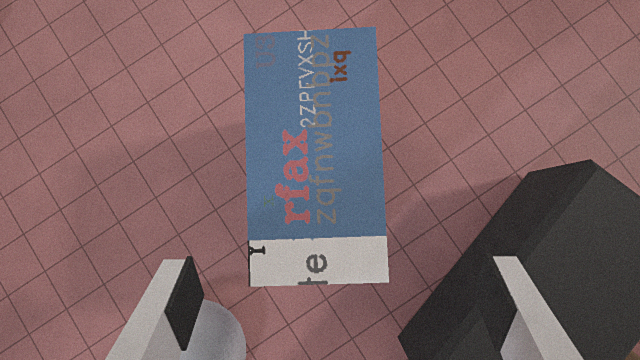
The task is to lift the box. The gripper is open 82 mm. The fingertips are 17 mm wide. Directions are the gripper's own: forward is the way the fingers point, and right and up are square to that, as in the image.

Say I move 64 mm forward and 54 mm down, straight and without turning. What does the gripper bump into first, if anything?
The mallet

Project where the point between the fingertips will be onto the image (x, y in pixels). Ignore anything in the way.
(336, 247)
